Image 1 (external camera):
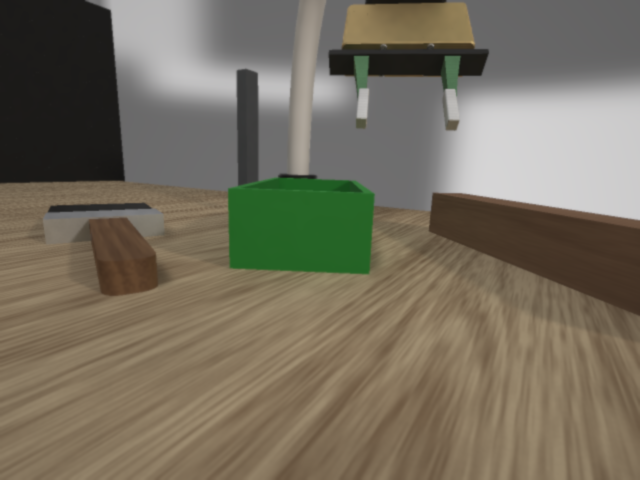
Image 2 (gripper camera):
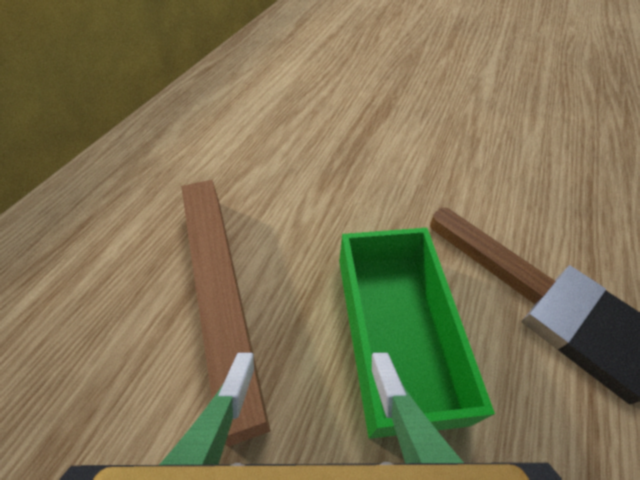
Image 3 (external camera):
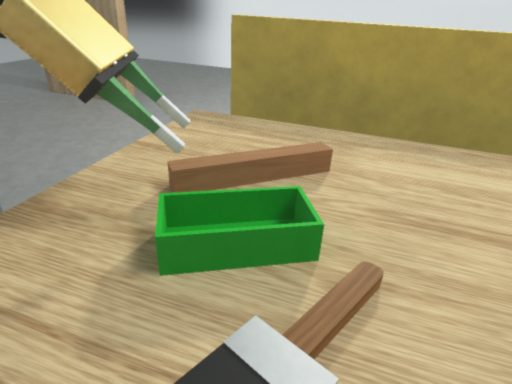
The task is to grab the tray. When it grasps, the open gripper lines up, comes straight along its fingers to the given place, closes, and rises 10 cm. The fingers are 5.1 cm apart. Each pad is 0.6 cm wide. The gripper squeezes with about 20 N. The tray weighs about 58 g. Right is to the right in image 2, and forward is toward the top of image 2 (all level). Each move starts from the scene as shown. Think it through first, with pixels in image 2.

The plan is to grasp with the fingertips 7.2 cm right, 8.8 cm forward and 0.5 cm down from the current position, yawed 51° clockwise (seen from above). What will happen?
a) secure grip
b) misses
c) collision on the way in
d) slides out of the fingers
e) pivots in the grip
Open fingertips: (404, 192) and (471, 244)
Their height above the table: 6.7 cm
Way in: clear.
Between the pads: nothing. They close 5.0 cm to the side of it.
Answer: b

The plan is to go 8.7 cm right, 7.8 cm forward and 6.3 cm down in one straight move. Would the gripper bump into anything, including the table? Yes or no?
Path of the gripper's tip: (313, 362) to (437, 281)
Height above the table: 7.2 cm to 0.9 cm
After 7.4 cm, a finger hits the tray at (452, 314).
Answer: Yes

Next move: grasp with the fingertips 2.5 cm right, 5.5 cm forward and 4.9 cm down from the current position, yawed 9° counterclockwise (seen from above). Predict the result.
Open fingertips: (313, 306) and (392, 294)
Their height above the table: 2.3 cm
Way in: clear.
The fingers overlap it by 1.7 cm from their tips.
Width at the pads: 0.4 cm
Once gripped, the pads press on it head-on.
Weight: about 58 g
Center of mass: (399, 324)
The pads can hold that.
Answer: It's held firmly, and lifts cleanly.
